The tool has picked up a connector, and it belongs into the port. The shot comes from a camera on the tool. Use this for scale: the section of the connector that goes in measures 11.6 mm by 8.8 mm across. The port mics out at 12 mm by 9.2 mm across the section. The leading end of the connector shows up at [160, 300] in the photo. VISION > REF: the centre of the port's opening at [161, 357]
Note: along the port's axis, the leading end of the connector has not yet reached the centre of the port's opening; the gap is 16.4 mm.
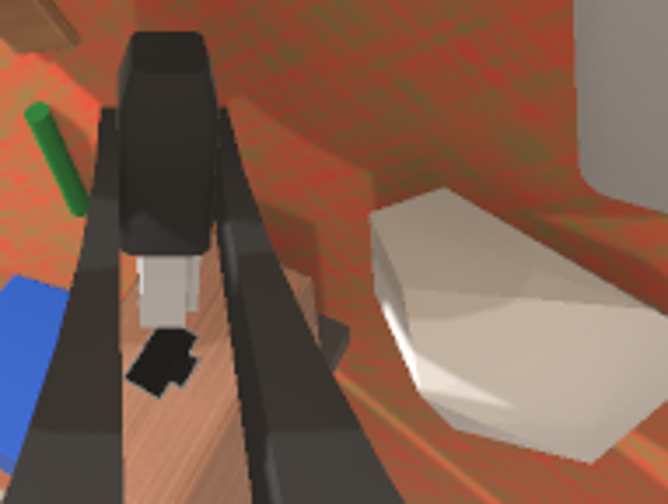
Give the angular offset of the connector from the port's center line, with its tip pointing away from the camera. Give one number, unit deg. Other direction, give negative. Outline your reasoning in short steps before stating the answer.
Tip at [160, 300]
30 mm back along its center line: [165, 140]
If it were straight, that would be at [122, 188]
The difference has a component of 38.9 px away from the camera
At about 5.88 px/mm, that's 38.9 / 5.88 = 6.6 mm
Its back end leans asin(6.6 / 30) = 13° that way, so its tip points toward the camera
So: -13

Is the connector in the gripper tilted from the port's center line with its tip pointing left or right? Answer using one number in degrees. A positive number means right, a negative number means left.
-16

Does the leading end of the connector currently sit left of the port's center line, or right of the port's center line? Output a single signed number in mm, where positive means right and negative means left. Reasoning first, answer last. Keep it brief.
Tip at [160, 300], port at [161, 357]
Gap along the axis ≈ 16.4 mm
Pushed straight in, it lands at [177, 350]
Its miss has a component of 17.1 px right
Scale that way ≈ 6.06 px/mm
Offset = 17.1 / 6.06 = 2.8 mm
So: 2.8

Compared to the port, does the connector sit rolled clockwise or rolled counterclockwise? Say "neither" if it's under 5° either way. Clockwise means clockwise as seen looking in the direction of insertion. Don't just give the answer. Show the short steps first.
Across its tip, its midline runs from [131, 300] to [188, 300]
Matched to the port, that would run from [136, 288] to [184, 313]
So it's rolled about 36° counterclockwise
So: counterclockwise

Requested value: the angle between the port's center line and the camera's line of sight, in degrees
27°

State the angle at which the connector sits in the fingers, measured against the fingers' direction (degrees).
90°

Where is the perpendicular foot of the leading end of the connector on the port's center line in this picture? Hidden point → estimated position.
[143, 308]
